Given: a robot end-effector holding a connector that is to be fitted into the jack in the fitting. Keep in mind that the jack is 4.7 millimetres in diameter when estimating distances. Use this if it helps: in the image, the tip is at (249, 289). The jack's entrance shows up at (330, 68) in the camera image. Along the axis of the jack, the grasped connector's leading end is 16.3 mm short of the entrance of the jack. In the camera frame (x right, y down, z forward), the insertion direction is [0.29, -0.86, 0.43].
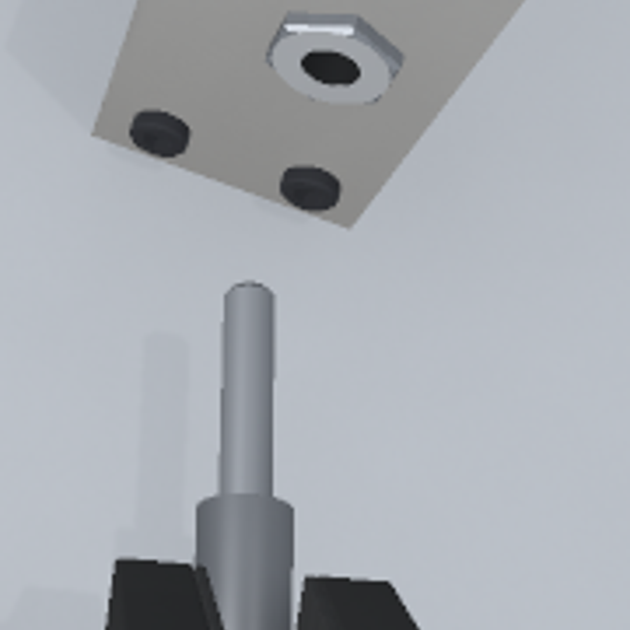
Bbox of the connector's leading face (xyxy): [231, 282, 267, 296]
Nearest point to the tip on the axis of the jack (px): (280, 244)
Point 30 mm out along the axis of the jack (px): (234, 406)
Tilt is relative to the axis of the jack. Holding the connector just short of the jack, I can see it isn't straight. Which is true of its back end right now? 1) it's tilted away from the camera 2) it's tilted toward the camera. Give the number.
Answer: 1
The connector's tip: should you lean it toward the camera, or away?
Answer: away
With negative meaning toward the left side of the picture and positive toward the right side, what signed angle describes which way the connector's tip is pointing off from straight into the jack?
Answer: -13°
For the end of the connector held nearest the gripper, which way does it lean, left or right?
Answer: right
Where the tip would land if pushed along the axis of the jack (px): (298, 120)
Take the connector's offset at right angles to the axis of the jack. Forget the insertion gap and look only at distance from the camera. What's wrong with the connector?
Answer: Too far from the camera.
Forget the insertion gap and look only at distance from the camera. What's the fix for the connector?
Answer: Move it toward the camera.
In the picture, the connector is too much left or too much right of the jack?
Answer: Too much left
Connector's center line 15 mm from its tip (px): (245, 470)
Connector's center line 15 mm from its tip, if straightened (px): (200, 460)
